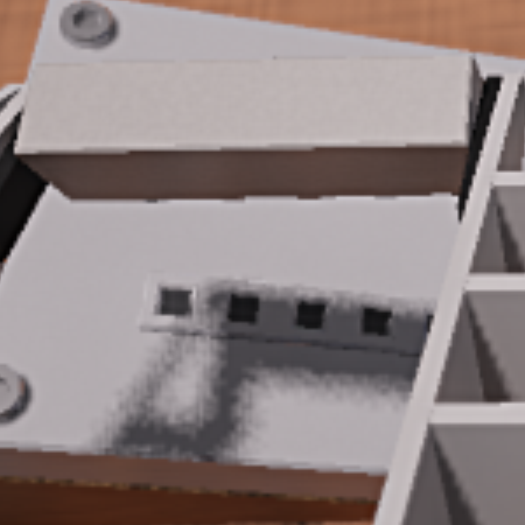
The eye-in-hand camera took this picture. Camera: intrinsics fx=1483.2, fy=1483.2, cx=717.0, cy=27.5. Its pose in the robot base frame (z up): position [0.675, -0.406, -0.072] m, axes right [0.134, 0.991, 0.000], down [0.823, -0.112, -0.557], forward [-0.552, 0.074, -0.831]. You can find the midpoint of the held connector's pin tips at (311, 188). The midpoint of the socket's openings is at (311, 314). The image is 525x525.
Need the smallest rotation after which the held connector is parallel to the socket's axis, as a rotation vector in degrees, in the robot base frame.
[-20, -4, 2]
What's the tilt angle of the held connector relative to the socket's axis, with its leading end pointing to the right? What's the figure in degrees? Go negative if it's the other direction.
19
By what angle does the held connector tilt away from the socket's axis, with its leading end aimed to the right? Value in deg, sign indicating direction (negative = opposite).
19
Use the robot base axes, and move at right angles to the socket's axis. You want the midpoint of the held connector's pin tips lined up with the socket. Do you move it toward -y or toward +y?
+y
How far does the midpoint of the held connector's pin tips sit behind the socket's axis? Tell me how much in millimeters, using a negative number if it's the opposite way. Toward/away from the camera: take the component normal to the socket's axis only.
-1
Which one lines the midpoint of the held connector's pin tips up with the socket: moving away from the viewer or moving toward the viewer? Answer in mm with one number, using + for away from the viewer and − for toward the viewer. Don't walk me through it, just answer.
1
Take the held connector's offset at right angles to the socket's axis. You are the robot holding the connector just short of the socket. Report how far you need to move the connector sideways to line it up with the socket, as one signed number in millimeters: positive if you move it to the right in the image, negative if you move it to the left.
+3 mm
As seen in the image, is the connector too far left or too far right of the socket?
Too far left
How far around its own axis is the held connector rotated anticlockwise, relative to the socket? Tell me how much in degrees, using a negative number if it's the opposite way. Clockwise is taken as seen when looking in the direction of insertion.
0
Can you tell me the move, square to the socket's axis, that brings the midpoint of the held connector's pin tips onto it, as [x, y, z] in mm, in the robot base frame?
[0.0, 3.1, -1.0]
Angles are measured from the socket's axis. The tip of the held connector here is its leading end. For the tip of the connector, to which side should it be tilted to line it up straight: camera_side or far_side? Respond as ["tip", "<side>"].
["tip", "camera_side"]
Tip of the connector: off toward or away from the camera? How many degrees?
Away, 9°
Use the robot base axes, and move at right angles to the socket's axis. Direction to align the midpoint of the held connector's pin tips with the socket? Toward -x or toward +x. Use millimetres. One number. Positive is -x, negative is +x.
0
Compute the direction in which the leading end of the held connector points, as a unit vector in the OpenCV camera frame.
[0.03, 0.45, 0.89]
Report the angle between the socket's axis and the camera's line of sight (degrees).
23
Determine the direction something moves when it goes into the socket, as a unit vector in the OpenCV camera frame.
[-0.31, 0.54, 0.79]
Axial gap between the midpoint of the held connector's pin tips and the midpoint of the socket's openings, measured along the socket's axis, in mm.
34 mm
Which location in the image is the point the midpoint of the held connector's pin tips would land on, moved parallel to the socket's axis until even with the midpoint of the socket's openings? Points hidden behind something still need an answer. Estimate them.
(284, 313)
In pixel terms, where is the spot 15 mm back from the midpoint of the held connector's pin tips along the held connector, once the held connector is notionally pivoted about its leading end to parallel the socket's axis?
(326, 118)
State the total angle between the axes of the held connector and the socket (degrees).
21
